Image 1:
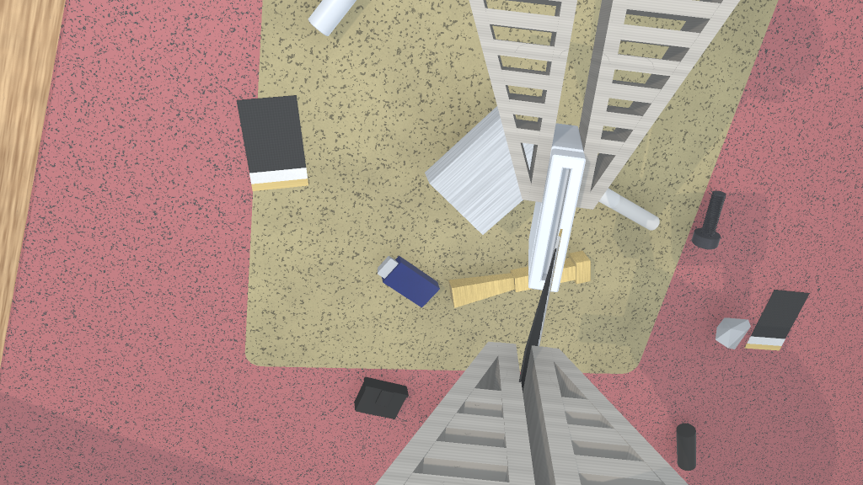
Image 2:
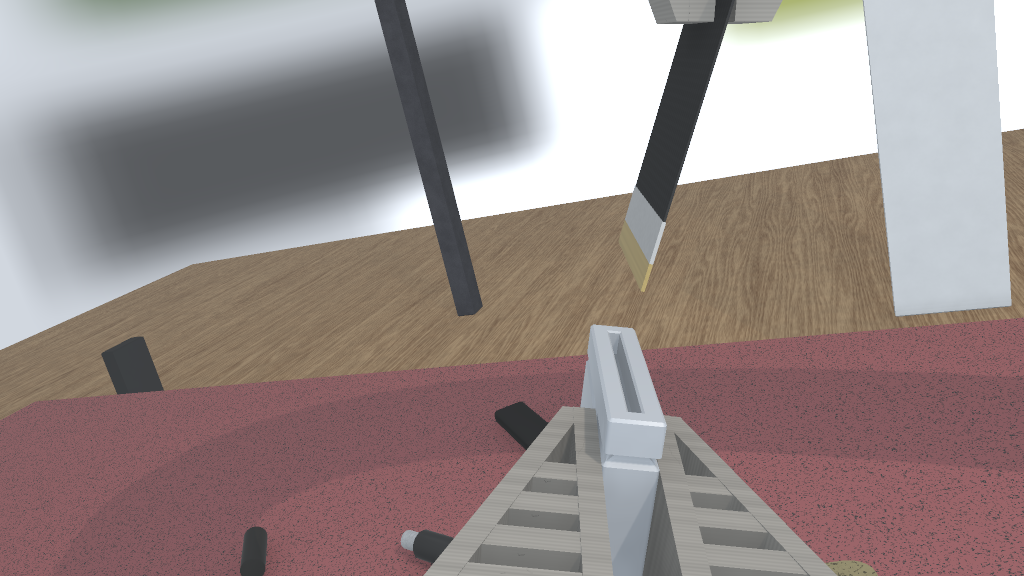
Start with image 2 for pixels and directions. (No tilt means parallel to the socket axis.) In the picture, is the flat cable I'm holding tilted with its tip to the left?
Yes
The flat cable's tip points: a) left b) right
a
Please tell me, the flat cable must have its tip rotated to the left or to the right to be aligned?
To the right.
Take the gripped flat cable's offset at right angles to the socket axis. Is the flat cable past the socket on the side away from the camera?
Yes
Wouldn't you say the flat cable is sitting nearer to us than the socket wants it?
No
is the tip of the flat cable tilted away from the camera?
no
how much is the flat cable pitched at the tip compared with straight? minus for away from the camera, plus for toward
+1.8°
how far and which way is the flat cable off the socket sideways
1.2 mm left
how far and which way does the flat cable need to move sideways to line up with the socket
1.2 mm right
